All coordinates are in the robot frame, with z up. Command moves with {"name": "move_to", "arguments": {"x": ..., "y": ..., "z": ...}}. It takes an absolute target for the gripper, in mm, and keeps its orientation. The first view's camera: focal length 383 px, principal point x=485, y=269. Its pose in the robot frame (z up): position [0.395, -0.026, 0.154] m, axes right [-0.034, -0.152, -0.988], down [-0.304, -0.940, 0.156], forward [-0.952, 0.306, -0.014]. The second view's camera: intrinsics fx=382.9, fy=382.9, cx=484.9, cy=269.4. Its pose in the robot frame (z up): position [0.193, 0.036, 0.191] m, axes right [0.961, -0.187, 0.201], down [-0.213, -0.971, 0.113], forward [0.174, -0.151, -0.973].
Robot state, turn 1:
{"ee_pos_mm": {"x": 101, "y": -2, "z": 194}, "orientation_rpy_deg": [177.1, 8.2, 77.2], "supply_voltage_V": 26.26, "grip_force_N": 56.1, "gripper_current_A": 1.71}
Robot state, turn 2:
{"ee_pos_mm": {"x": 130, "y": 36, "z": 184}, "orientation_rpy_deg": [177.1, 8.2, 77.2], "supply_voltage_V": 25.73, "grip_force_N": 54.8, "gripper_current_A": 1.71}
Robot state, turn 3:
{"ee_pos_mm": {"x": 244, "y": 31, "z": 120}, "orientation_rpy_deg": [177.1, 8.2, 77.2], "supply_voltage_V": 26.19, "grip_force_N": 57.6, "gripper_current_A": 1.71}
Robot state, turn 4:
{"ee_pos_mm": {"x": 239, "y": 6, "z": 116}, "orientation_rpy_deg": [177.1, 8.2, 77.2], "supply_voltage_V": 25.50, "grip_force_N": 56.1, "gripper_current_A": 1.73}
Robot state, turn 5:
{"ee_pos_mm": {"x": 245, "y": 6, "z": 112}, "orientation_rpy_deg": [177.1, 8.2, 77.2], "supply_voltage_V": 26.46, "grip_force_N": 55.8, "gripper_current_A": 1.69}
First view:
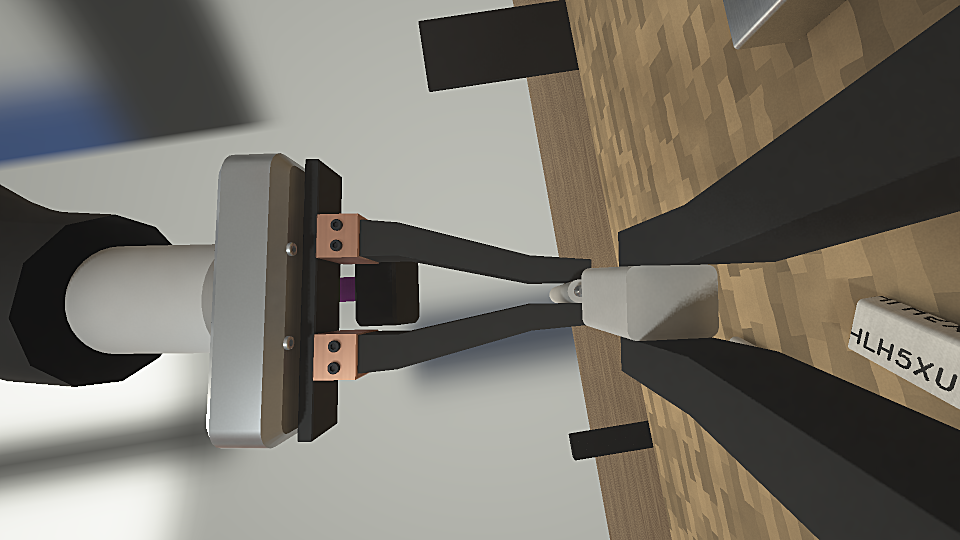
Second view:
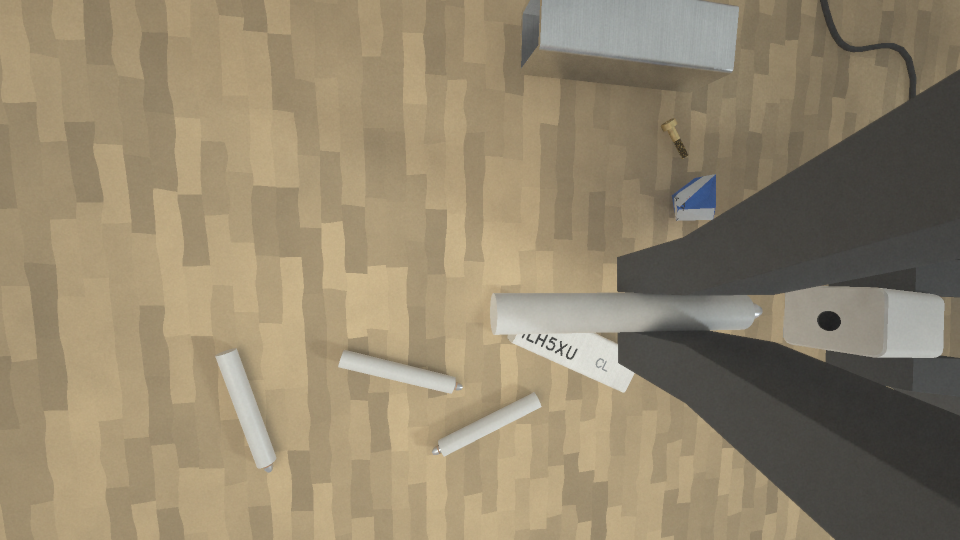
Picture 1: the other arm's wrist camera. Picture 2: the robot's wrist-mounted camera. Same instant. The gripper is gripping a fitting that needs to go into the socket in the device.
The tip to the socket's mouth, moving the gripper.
{"name": "move_to", "arguments": {"x": 269, "y": -3, "z": 109}}

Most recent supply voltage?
26.46 V

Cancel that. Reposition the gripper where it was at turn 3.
{"name": "move_to", "arguments": {"x": 244, "y": 31, "z": 120}}

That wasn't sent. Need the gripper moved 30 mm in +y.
{"name": "move_to", "arguments": {"x": 245, "y": 36, "z": 112}}
